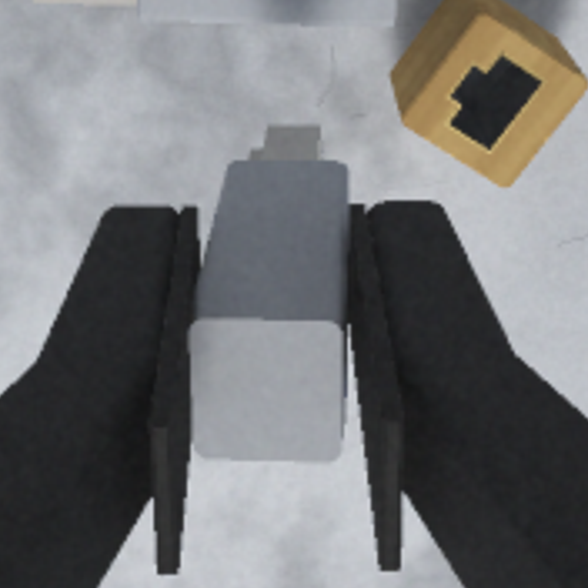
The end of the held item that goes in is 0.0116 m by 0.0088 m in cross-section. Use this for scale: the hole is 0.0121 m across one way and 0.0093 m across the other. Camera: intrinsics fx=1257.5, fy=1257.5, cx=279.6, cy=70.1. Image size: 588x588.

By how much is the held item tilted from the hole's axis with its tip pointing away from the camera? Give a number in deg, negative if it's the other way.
2
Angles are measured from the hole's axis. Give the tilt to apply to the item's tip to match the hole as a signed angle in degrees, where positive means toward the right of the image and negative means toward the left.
-3°
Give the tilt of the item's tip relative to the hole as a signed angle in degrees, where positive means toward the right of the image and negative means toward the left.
+3°
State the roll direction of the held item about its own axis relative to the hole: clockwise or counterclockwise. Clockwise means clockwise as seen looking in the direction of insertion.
counterclockwise
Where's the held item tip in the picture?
(294, 167)
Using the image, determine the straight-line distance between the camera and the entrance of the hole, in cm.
17.4 cm
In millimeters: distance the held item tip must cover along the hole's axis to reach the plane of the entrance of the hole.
16.7 mm
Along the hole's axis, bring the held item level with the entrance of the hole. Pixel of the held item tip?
(292, 119)
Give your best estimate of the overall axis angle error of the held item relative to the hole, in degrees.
4°
